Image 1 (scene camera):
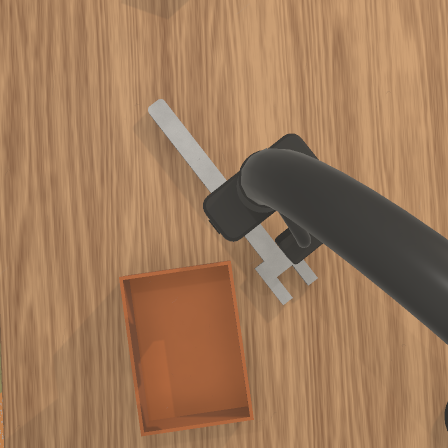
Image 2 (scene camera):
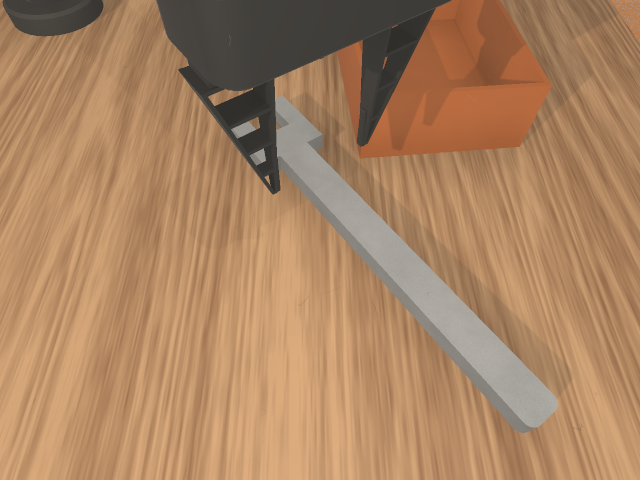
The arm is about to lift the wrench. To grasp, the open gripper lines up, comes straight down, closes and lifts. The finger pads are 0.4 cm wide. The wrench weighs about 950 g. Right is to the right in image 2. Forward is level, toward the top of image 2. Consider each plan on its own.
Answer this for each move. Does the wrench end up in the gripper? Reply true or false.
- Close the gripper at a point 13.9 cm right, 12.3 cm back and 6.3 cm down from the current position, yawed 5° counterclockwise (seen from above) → false
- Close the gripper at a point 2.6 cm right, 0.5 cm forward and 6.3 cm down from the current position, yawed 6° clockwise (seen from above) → true
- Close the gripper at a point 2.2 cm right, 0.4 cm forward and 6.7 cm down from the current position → true
